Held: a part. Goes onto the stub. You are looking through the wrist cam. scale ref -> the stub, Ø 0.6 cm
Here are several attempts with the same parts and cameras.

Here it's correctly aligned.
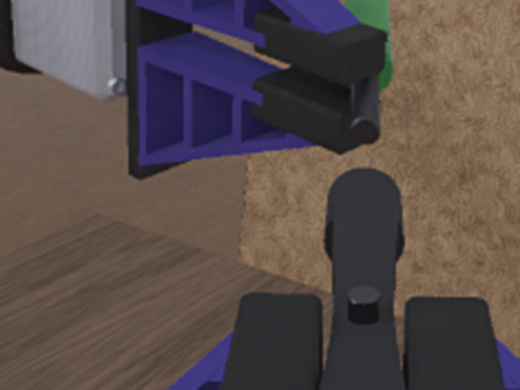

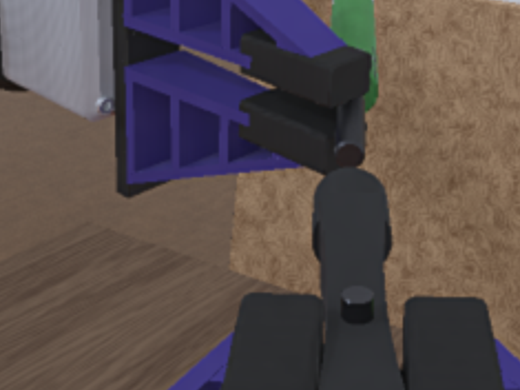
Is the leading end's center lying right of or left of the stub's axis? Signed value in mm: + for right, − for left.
0
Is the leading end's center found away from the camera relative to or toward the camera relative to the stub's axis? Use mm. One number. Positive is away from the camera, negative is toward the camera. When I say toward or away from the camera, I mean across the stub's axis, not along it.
-5
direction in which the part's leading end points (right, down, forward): [0.01, -0.29, 0.96]
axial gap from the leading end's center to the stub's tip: 30 mm
